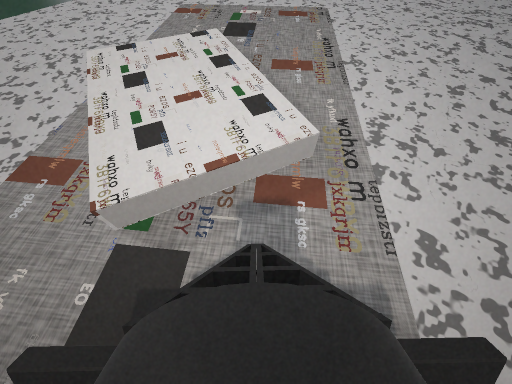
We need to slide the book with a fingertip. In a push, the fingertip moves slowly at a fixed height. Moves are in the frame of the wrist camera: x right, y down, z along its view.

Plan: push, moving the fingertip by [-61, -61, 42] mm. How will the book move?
It slides, and turns clockwise by about 10° (seen from above).

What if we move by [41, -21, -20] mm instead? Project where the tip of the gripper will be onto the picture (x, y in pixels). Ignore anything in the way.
[352, 217]
